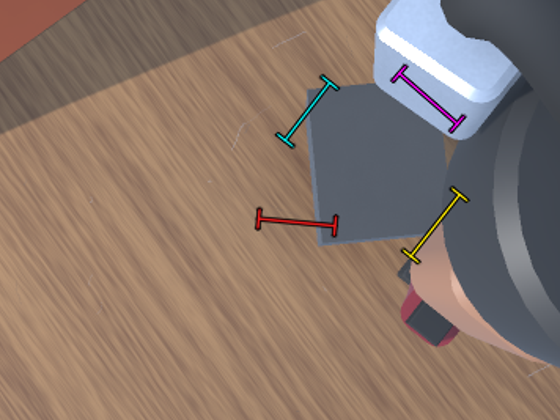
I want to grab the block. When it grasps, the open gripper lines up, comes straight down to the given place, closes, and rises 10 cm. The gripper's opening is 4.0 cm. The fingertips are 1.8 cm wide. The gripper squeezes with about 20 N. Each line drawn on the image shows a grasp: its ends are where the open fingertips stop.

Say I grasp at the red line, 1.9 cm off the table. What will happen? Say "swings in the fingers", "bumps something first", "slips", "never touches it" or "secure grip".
bumps something first
